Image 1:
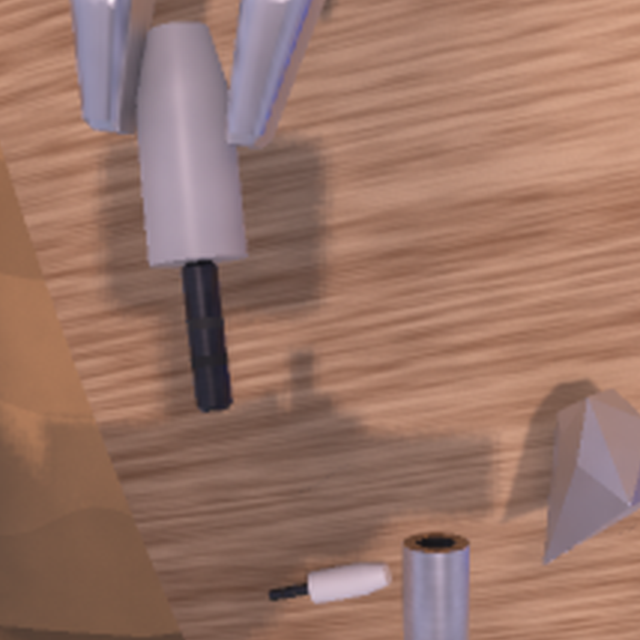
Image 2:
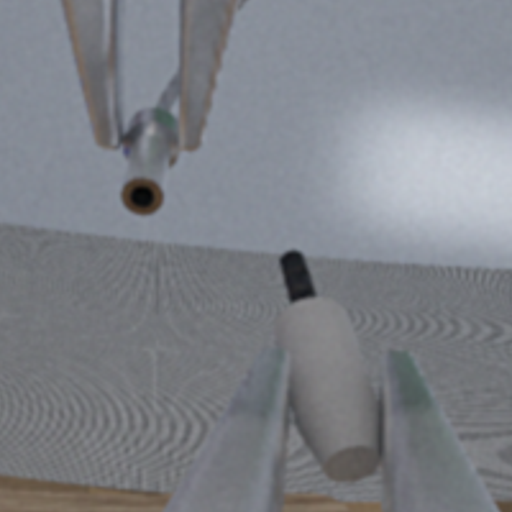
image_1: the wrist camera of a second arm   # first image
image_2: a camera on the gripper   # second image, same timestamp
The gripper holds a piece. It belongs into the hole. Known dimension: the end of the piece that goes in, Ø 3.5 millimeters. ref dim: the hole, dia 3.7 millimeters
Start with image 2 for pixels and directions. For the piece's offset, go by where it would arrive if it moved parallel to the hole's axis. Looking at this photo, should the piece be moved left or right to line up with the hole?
It should be moved left.
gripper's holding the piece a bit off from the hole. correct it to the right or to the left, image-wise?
to the left
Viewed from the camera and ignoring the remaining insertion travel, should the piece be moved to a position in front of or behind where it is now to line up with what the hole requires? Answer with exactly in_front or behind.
in_front
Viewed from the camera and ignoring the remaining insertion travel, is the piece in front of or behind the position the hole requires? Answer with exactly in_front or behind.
behind
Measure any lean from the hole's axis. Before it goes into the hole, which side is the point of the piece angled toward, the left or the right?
It's angled toward the left.
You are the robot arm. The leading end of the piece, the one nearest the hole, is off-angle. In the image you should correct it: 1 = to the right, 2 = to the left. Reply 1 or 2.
1
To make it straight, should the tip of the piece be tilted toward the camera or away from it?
The tip should be tilted 6° away from the camera.
